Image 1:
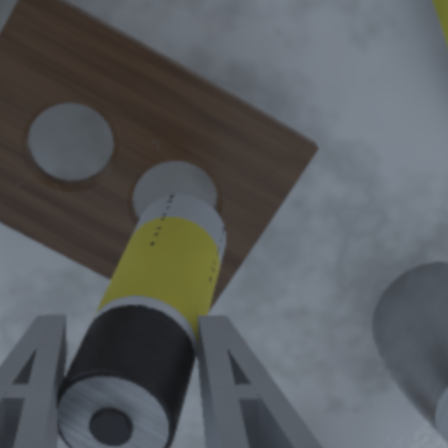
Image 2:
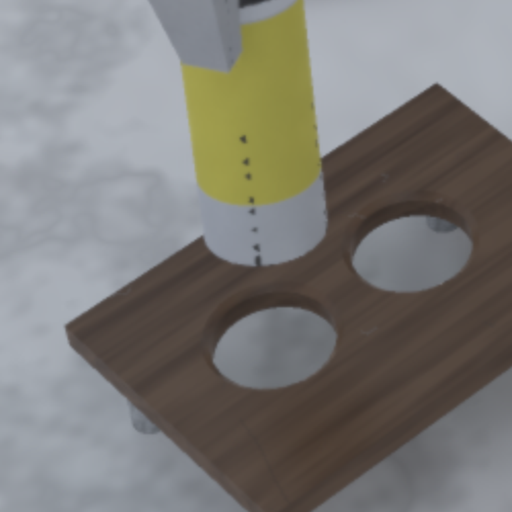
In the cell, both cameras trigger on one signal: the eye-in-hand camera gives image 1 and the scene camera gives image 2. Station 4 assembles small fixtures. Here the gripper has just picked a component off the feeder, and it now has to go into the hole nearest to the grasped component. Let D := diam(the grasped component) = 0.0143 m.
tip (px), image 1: (181, 234)
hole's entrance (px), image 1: (175, 203)
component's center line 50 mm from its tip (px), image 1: (112, 423)
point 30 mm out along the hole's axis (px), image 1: (183, 275)
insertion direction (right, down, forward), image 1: [0.05, -0.36, 0.93]
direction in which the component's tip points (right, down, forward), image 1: [0.25, -0.39, 0.89]
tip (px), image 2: (266, 231)
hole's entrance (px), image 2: (272, 334)
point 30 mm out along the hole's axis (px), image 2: (236, 165)
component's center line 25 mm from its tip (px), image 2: (244, 51)
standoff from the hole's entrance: 19.4 mm
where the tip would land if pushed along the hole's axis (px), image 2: (288, 339)
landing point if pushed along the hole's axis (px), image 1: (176, 192)
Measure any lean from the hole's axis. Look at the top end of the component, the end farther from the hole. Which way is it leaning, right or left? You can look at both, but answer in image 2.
Right
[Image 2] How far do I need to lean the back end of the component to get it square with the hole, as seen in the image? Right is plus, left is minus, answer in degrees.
-4°
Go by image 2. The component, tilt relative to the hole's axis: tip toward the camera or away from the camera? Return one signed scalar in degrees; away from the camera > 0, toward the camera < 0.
-11
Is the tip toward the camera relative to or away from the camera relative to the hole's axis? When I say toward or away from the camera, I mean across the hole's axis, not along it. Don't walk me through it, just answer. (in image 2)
toward
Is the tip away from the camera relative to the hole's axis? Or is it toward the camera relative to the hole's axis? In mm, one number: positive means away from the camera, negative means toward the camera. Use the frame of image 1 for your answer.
-2.1
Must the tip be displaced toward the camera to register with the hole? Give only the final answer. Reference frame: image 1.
no
